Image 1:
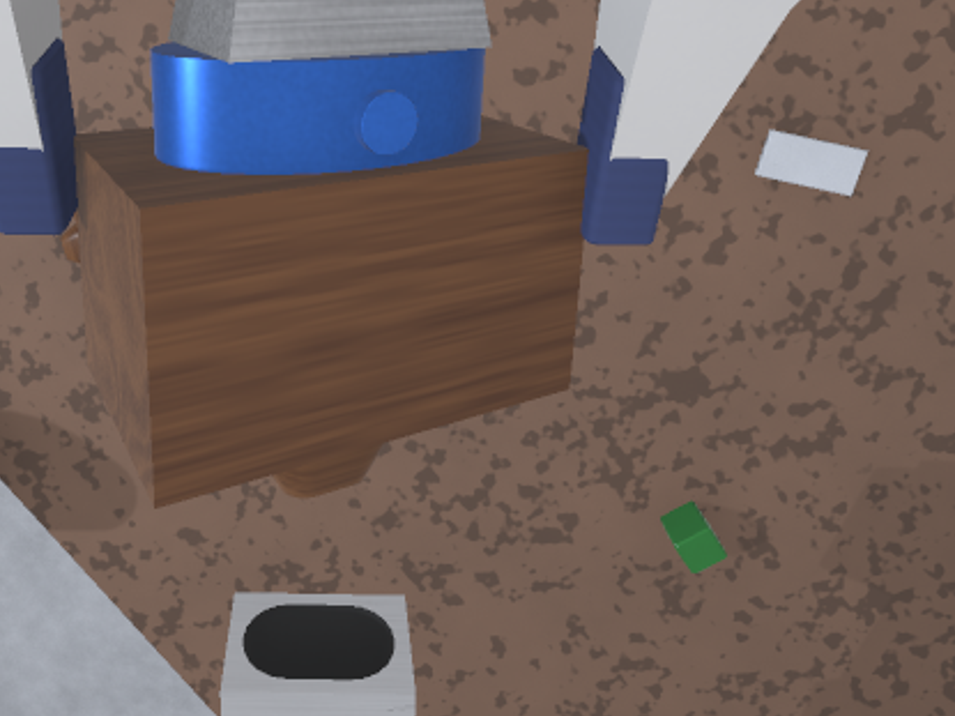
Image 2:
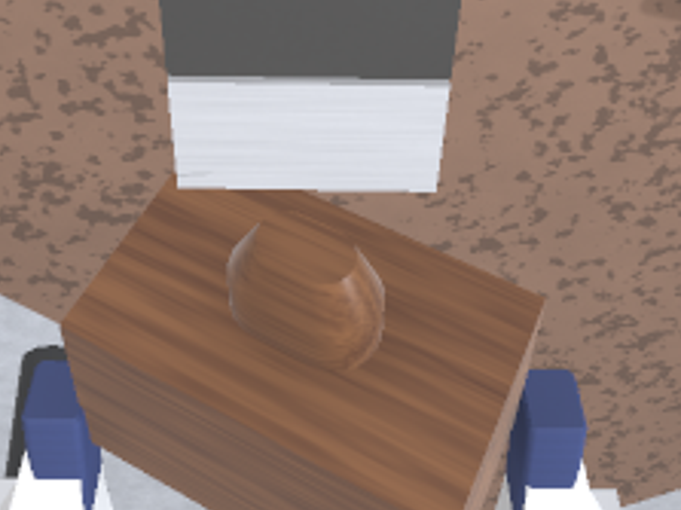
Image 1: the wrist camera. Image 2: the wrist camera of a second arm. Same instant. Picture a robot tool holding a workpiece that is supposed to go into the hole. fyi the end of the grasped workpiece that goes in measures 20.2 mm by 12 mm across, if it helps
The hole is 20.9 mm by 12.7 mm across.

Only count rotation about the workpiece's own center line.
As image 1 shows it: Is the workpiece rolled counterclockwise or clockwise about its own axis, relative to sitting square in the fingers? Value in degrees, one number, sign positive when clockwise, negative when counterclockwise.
-27

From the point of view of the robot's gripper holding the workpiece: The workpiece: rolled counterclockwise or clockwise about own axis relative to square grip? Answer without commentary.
Counterclockwise

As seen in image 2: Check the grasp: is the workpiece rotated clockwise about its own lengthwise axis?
Yes

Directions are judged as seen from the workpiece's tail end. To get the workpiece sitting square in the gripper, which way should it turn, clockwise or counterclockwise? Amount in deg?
Clockwise, 27 deg
